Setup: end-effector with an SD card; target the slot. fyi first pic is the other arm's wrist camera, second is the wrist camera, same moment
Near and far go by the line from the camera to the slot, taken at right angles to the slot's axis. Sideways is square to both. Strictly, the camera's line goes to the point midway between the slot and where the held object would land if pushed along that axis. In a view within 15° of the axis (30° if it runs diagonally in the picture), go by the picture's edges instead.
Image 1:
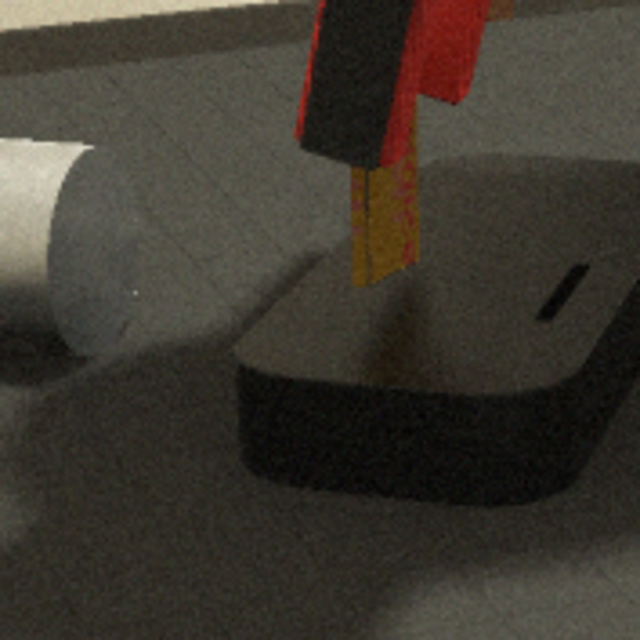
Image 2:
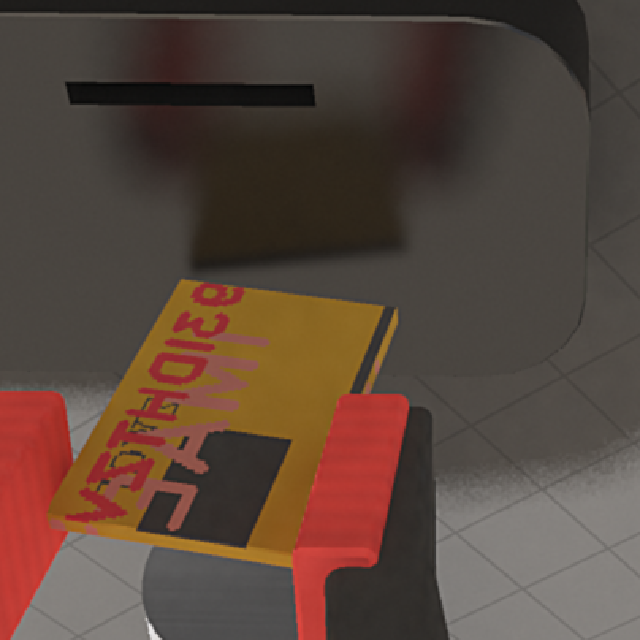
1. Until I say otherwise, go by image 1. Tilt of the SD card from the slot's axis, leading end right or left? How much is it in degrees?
1 deg left

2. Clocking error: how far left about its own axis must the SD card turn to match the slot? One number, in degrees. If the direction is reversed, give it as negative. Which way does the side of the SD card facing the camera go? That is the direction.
0

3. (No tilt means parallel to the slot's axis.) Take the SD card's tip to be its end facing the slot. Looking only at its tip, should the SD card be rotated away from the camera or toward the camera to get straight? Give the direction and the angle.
Away from the camera, 10°

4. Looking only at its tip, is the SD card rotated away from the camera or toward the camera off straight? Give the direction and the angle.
Toward the camera, 10°

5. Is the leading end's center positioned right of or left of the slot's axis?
Left

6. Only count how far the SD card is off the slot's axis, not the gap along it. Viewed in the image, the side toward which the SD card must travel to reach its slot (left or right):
Right

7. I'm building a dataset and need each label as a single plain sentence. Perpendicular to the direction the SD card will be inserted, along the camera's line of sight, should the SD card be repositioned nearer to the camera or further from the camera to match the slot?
It should be repositioned further from the camera.
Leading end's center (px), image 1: [386, 273]
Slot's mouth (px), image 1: [563, 291]
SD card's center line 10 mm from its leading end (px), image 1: [386, 201]
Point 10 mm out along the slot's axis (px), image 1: [563, 223]
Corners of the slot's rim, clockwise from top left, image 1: [574, 263], [592, 264], [551, 322], [532, 320]
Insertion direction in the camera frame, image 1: [0.03, 0.89, 0.45]
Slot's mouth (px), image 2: [190, 94]
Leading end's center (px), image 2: [289, 299]
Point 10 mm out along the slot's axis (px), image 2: [167, 153]
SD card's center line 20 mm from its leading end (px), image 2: [219, 440]
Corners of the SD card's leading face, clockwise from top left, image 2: [181, 278], [396, 306], [398, 320], [185, 292]
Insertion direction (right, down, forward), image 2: [0.02, -0.59, 0.81]
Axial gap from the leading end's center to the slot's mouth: 3.5 mm
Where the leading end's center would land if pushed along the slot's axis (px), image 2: [294, 277]
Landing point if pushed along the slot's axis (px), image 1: [387, 297]

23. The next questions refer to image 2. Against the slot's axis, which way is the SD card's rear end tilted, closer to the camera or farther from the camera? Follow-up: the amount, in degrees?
6 deg farther

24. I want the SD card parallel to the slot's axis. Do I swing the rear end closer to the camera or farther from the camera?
Closer

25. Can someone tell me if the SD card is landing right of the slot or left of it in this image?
It's landing right of it.
